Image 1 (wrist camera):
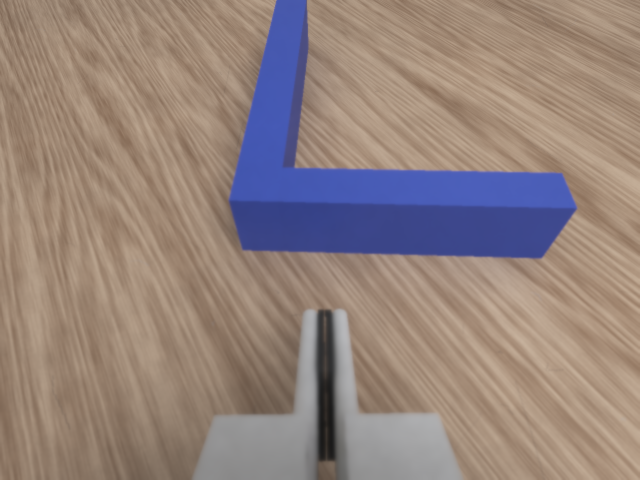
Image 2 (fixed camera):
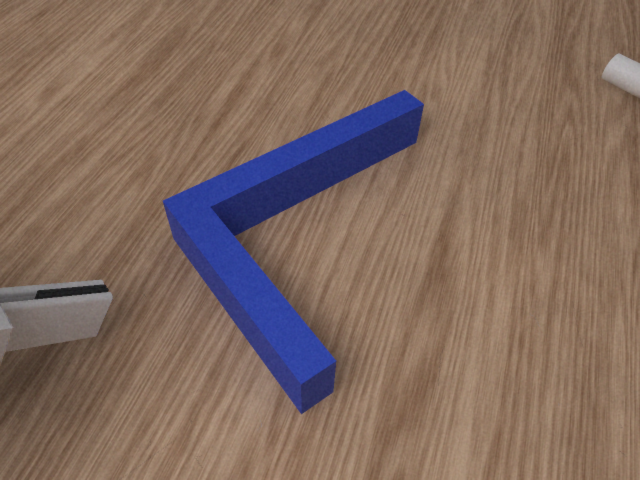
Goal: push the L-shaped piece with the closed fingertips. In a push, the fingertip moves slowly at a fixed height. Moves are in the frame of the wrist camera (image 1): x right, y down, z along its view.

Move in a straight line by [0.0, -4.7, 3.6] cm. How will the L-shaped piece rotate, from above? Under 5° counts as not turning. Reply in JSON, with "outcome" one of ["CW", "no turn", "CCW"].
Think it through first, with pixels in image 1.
The push goes from [325, 347] to [323, 177].
In image 1, it goes mostly up.
The center of mass is at [325, 138]. Projected to the push's height, it's at [325, 125].
The push's line passes through the center of mass.
Pushing up, through the center of mass, slides it with almost no turn.
Answer: {"outcome": "no turn"}

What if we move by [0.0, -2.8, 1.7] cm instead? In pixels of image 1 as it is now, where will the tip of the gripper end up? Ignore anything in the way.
[324, 234]

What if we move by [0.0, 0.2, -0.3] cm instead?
[325, 360]

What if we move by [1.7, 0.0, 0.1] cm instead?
[395, 346]

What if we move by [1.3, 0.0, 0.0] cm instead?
[377, 347]
